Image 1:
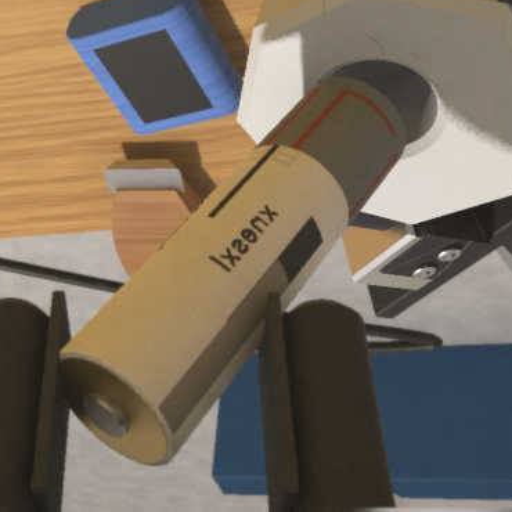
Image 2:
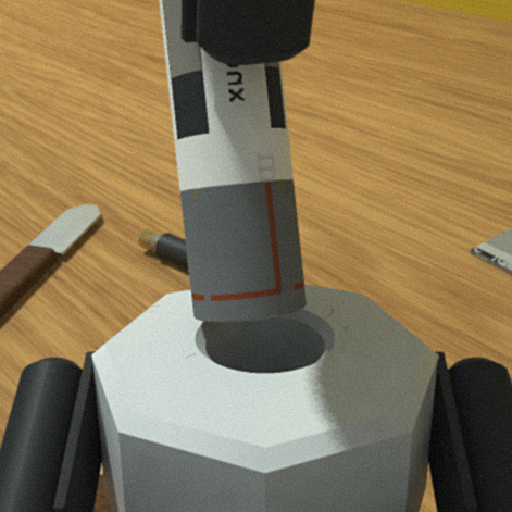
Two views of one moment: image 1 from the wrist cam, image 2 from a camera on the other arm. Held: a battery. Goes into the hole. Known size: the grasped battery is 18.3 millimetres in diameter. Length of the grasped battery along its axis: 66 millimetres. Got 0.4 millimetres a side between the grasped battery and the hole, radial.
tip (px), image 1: [353, 124]
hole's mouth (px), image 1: [376, 112]
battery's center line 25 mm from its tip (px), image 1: [277, 214]
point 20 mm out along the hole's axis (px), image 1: [361, 199]
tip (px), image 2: [250, 312]
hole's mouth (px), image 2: [265, 335]
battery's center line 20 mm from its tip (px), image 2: [237, 188]
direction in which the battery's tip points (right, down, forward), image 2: [0.11, 0.99, 0.02]
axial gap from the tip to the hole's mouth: 0.29 cm
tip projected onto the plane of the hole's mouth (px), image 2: [250, 328]
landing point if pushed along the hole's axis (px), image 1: [356, 113]
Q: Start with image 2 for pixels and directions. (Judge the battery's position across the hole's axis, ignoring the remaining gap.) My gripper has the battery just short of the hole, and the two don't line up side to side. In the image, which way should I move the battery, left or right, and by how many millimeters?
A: Right, 2.3 mm
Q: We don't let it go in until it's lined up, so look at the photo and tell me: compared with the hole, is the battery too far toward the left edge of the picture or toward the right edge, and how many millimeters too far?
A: Toward the left edge, 2.3 mm
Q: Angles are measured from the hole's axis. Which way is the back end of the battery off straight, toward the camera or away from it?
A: Away from the camera, by 19°.
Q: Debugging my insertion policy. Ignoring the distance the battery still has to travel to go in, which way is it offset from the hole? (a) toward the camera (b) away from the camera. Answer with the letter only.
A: b
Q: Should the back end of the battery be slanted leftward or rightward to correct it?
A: It should be slanted rightward.
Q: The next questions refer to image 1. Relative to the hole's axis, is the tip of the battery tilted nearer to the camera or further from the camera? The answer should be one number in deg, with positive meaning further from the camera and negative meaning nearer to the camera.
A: +3
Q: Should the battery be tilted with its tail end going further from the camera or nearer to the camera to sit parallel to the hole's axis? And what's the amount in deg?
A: further, 3°
